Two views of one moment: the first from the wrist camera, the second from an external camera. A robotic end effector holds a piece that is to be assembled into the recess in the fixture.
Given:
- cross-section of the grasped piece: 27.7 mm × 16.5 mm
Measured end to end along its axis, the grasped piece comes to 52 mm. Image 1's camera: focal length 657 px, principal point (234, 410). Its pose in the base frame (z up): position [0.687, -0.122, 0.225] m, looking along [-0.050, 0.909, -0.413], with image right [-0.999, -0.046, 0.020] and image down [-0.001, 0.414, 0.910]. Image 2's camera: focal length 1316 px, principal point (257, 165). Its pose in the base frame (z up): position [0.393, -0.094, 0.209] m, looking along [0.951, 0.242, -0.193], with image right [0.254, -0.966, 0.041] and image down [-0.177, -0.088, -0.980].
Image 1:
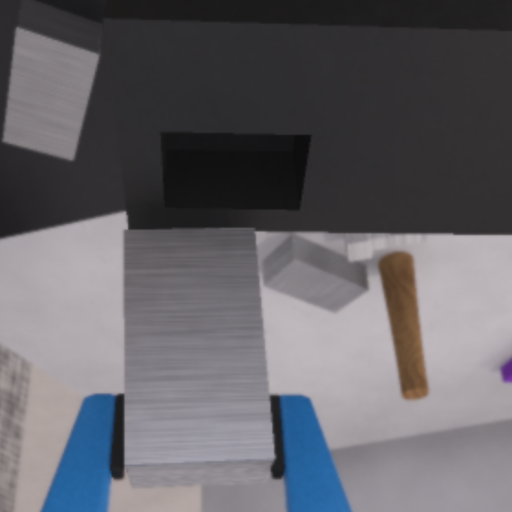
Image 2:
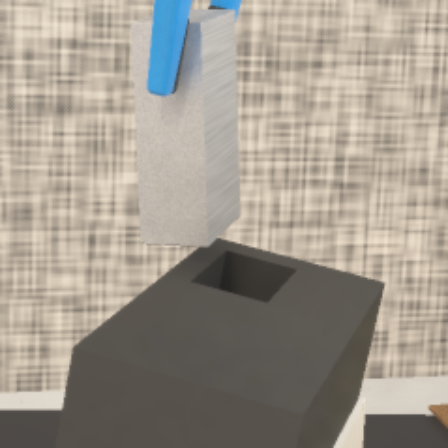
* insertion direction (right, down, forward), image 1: [-0.03, -0.83, 0.55]
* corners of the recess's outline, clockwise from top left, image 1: (160, 131), (311, 135), (299, 210), (164, 207)

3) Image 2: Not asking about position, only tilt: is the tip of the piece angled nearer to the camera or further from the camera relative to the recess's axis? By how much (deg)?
0°
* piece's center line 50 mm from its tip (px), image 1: (199, 464)
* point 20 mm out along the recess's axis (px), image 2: (262, 194)
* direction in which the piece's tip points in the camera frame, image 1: [-0.06, -0.93, 0.36]

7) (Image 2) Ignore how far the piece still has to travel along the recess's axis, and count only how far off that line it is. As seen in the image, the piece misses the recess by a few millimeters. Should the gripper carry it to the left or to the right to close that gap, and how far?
To the right, 14.6 mm
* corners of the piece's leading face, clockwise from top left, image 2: (140, 244), (178, 214), (240, 217), (208, 247)
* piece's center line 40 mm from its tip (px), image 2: (186, 66)
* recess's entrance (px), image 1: (234, 173)
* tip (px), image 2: (192, 230)

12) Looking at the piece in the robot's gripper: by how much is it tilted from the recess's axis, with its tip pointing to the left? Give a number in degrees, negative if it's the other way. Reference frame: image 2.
-12

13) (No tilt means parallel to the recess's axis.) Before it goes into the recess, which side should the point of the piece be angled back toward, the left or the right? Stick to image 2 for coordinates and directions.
It should be angled back toward the left.
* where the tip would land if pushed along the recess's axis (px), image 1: (190, 236)
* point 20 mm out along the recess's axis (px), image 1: (237, 240)
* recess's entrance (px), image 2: (245, 275)

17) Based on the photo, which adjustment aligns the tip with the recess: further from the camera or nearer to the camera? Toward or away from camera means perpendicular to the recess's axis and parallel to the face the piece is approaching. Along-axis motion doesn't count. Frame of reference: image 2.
nearer

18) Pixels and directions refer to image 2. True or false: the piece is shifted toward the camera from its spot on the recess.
False
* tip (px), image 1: (190, 250)
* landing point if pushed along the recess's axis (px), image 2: (189, 247)
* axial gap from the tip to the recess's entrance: 4.4 mm
